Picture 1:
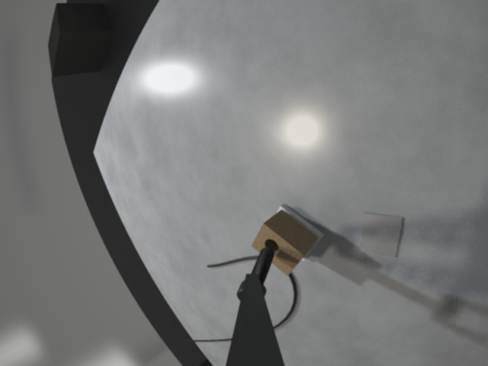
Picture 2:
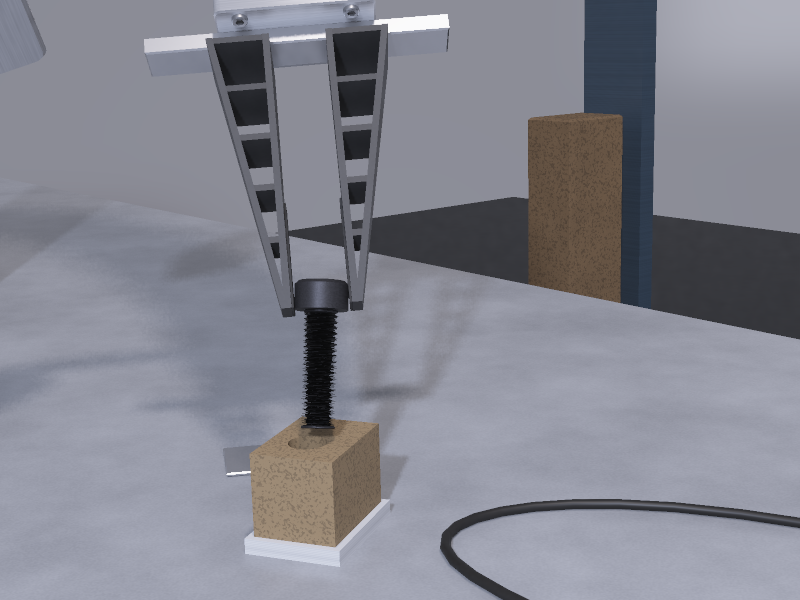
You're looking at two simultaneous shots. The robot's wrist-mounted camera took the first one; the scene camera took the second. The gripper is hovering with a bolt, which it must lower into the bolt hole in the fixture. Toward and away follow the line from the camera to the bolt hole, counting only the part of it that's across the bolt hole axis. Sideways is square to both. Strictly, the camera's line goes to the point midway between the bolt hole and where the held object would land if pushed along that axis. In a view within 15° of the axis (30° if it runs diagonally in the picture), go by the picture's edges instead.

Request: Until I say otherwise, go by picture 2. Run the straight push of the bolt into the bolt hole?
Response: No. Swing the bolt's back end 4° left and 19° toward the camera, pivoting on its tip. Move the bolt 3 mm left. Then push it straight in.
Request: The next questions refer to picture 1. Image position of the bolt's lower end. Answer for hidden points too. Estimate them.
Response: (267, 252)
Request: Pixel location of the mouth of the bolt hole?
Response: (271, 246)
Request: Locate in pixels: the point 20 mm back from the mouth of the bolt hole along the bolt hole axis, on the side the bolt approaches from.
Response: (254, 261)
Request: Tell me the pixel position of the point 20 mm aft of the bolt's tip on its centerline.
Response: (259, 272)
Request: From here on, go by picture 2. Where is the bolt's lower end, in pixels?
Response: (317, 428)
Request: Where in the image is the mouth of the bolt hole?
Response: (307, 442)
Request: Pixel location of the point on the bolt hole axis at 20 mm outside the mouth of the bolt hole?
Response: (304, 374)
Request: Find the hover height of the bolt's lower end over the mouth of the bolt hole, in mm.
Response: 4 mm
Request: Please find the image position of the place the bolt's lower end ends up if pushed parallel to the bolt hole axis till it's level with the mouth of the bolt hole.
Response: (318, 442)
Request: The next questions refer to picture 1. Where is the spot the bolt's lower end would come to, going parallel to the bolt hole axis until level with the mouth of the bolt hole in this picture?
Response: (270, 249)
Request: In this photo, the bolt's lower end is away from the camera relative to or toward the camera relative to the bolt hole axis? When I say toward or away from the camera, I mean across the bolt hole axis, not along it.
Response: away
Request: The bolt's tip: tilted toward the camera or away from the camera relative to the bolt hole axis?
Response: away
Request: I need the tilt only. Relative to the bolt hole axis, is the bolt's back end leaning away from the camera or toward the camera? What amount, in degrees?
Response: toward, 8°
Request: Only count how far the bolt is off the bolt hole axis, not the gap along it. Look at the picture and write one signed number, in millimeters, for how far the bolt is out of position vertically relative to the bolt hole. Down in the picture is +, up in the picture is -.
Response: +1 mm
